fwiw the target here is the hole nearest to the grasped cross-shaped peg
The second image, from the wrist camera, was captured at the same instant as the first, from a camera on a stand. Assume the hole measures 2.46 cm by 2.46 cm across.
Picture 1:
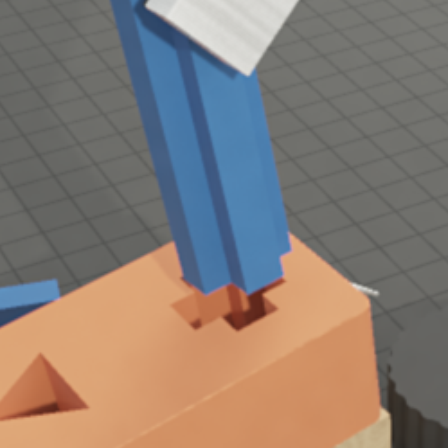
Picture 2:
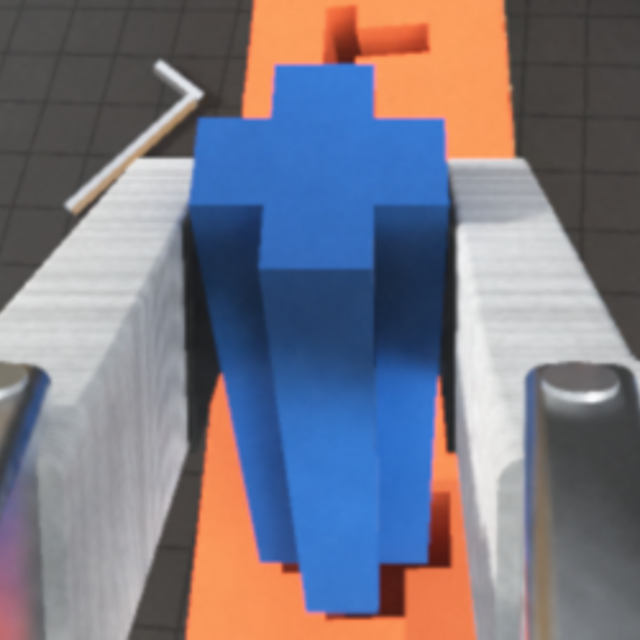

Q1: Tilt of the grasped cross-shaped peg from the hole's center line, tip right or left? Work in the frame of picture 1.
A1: right
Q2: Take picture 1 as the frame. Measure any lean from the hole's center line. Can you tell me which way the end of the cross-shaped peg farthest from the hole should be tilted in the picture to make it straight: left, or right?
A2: Right
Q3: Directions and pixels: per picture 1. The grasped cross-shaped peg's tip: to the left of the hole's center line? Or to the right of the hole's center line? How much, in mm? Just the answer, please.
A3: right, 3.3 mm
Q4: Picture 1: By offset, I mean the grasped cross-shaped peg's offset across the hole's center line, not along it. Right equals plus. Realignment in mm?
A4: -3.3 mm
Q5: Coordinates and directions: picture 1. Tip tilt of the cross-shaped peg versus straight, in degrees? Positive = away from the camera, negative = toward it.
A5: -7°
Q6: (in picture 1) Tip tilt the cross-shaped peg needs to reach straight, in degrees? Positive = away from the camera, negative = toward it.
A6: +7°
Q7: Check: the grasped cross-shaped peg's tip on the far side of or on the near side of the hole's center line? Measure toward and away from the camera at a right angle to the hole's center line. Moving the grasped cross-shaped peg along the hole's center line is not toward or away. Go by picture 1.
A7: near side
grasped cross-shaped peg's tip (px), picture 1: [238, 264]
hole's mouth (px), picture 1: [228, 293]
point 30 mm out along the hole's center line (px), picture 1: [207, 186]
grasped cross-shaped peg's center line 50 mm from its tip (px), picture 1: [190, 59]
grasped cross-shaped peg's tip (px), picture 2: [343, 528]
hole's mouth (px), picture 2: [366, 531]
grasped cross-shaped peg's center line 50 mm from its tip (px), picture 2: [332, 353]
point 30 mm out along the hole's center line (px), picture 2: [336, 438]
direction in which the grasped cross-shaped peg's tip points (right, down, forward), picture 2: [0.00, 0.66, 0.75]
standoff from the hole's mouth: 8.2 mm
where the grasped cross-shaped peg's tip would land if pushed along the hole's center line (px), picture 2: [352, 550]
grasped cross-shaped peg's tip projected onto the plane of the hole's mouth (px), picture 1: [243, 292]
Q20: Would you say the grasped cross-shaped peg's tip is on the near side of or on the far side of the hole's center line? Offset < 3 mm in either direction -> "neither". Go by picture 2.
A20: neither
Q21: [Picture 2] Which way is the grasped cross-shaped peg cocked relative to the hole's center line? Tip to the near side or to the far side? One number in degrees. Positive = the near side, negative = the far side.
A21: -3
